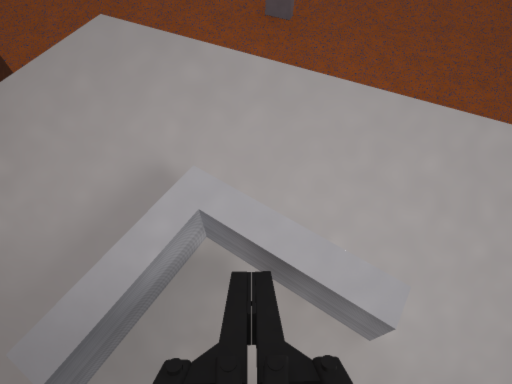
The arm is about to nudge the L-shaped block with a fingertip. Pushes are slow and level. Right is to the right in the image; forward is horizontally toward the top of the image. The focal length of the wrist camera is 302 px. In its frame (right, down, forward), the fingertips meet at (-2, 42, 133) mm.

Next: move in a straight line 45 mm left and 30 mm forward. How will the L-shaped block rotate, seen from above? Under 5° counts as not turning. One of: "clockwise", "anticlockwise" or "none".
none

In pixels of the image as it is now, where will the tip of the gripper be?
(160, 224)

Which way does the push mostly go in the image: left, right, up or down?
left

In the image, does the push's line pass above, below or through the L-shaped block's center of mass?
Through it
